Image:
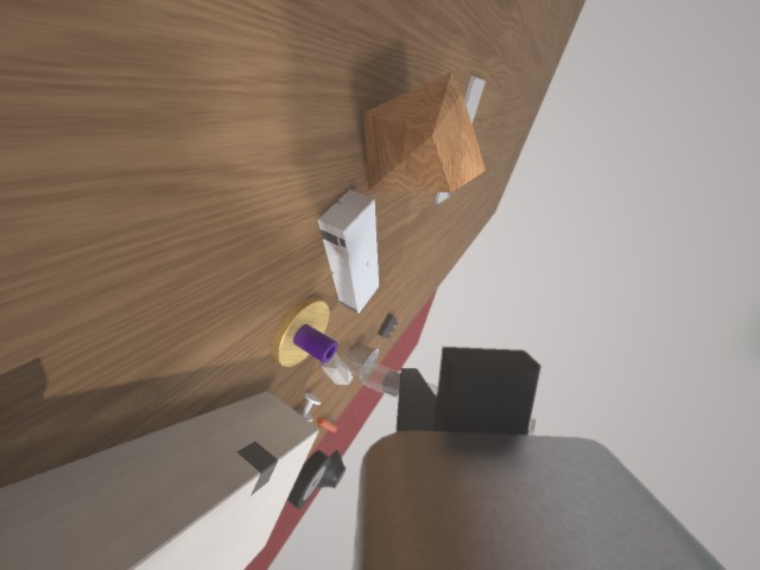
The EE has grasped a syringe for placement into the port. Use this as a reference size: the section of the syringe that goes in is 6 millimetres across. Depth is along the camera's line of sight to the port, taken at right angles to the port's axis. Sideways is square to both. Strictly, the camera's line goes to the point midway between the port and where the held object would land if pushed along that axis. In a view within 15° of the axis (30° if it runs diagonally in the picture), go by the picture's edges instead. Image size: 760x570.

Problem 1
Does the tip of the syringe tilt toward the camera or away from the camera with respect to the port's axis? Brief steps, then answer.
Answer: If it were straight, the syringe would be seen about 72° from end-on
It's seen about 56° from end-on
Its rear end leans 72 - 56 = 16° toward the camera, so its tip points away from the camera
=> Away
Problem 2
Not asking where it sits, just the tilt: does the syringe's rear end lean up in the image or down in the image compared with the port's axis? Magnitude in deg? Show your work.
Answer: Tip at (340, 362)
30 mm back along its center line: (385, 380)
If it were straight, that would be at (386, 390)
The difference has a component of 8.5 px up in the image
At about 2.0 px/mm, that's 8.5 / 2.0 = 4.2 mm
Its rear end leans asin(4.2 / 30) = 8° that way, so its tip points down in the image
=> 8° up
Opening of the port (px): (330, 352)
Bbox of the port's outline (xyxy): [326, 346, 335, 358]
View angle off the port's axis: 69°
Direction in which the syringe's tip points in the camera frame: [-0.84, -0.17, 0.51]
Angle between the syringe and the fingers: 57°
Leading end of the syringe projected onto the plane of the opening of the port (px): (329, 355)
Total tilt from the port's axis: 18°
